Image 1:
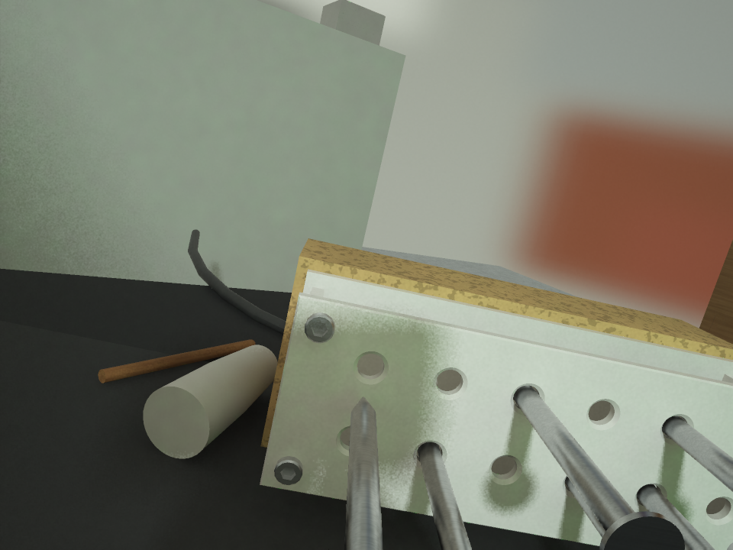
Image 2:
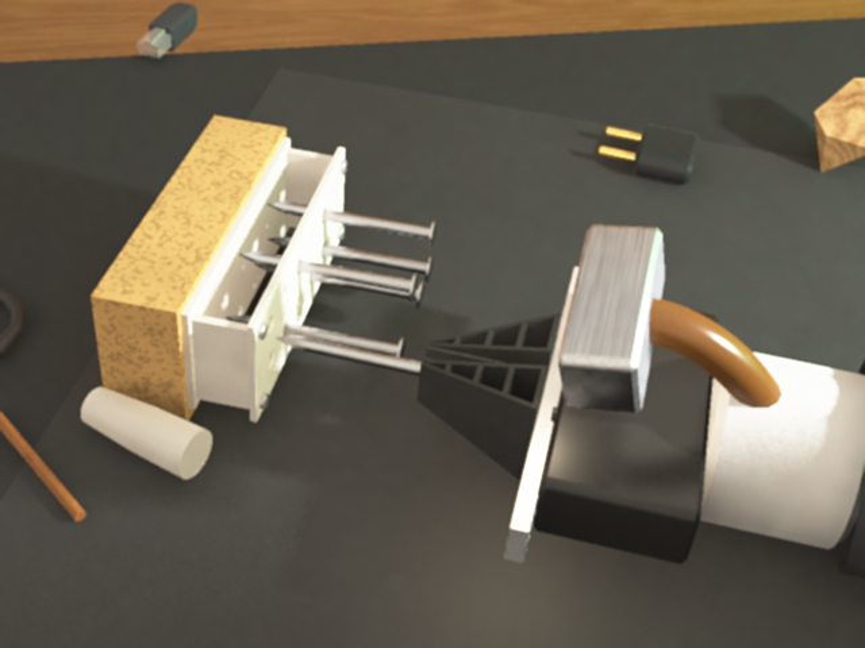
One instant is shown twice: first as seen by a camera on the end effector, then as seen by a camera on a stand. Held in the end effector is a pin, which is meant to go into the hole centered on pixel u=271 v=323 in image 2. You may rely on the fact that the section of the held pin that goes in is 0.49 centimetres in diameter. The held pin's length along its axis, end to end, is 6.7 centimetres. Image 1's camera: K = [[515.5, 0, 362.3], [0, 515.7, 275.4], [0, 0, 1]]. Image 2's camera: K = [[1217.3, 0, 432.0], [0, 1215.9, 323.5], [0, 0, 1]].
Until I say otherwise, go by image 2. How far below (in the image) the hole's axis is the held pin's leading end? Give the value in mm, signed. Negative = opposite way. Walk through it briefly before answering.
Leading end at x=275, y=337, hole at x=271, y=323
Gap along the axis ≈ 1.7 mm
Pushed straight in, it lands at x=271, y=336
Its miss has a component of 13.6 px toward the bottom of the picture
Scale that way ≈ 2.86 px/mm
Offset = 13.6 / 2.86 = 4.8 mm
Final answer: 4.8

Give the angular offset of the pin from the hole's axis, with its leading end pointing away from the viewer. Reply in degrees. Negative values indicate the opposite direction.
1

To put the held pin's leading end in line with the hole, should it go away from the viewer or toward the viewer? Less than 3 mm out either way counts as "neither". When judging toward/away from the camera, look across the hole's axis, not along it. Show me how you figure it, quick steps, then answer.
Image 2: leading end at x=275, y=337, hole at x=271, y=323
Image 1: leading end at x=363, y=398, hole at x=370, y=368
Let g be the gap along the axis, d the offset away from image 2's camera, and s the offset downward in image 2
s ≈ 4.8 mm
In image 2 it looks 2.6 mm out along the axis: 0.97 g + 0.23 d = 2.6
In image 1 it looks 6.0 mm out along the axis: 0.39 g + 0.81 d + 0.44 s = 6.0
Solving: g = 1.7 mm, d = 4.0 mm
Final answer: Toward
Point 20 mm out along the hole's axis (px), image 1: x=376, y=414
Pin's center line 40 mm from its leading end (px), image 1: x=363, y=534
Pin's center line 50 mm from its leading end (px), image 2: x=414, y=367
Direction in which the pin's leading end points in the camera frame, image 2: [-0.97, -0.20, 0.13]
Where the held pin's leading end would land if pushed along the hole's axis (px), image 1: x=363, y=394
